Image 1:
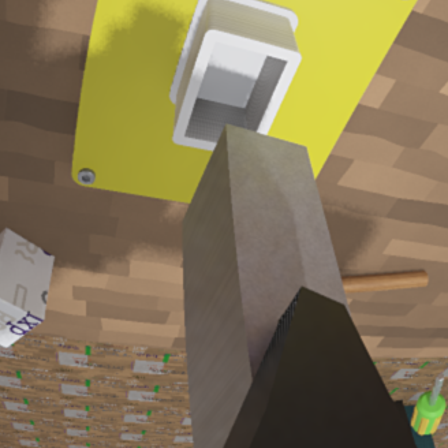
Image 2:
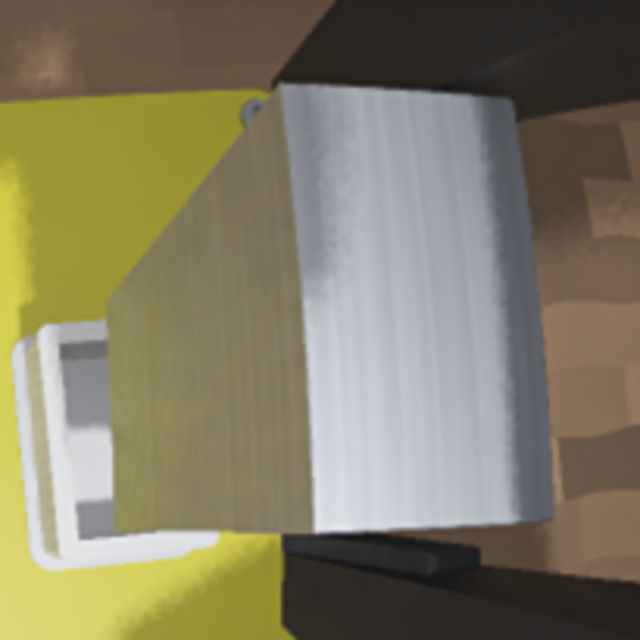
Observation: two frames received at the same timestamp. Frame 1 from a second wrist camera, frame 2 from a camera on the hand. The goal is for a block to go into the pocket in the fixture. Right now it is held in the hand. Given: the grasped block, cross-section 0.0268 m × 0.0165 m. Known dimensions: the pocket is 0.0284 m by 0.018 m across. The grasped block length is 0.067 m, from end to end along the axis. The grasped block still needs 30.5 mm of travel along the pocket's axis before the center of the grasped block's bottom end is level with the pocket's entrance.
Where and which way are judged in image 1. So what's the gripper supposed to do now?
Turn the block 4° anticlockwise, as seen from its tail end. Then guide it straight in.
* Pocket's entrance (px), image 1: (233,99)
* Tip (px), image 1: (240,185)
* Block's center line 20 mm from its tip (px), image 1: (249,264)
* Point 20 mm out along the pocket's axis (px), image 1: (237,151)
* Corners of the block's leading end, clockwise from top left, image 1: (225,123), (306,145), (253,234), (182,220)
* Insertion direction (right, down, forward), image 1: [-0.22, -0.73, 0.65]
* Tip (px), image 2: (179,414)
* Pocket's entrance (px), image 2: (130,435)
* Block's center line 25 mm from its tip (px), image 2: (237,387)
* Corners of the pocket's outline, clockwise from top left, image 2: (58,343), (179,333), (200,528), (78,541)
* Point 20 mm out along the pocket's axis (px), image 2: (160,422)
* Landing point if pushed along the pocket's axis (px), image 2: (129,435)
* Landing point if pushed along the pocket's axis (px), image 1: (233,100)
